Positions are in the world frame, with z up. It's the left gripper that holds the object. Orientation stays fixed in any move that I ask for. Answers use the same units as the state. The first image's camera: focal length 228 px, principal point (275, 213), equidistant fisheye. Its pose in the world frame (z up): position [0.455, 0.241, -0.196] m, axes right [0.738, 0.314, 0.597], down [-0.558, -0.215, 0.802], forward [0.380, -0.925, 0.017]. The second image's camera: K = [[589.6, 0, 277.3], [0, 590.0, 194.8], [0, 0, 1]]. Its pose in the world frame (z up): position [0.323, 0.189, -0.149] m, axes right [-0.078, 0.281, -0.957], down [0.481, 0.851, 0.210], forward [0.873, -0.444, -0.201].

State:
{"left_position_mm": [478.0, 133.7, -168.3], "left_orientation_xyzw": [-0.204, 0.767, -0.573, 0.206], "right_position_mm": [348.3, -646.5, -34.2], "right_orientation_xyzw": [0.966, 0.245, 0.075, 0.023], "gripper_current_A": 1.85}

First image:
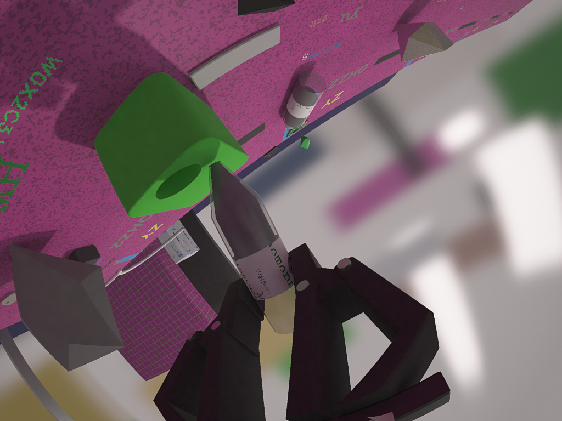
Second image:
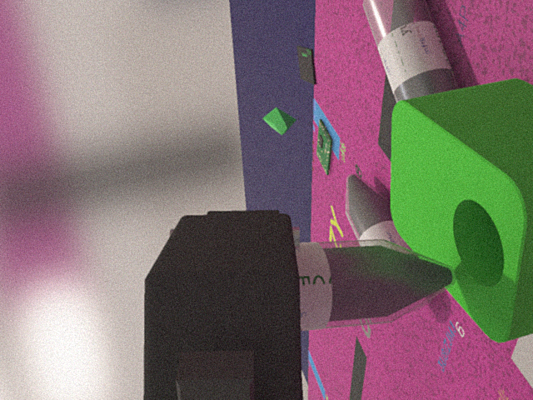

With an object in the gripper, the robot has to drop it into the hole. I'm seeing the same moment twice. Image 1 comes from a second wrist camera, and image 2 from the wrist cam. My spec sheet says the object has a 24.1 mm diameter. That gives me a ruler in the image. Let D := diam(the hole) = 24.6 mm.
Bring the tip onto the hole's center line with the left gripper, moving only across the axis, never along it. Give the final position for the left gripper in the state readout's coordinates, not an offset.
[460.1, 131.6, -168.3]
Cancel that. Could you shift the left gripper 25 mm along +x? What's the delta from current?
[25.0, 0.0, 0.0]
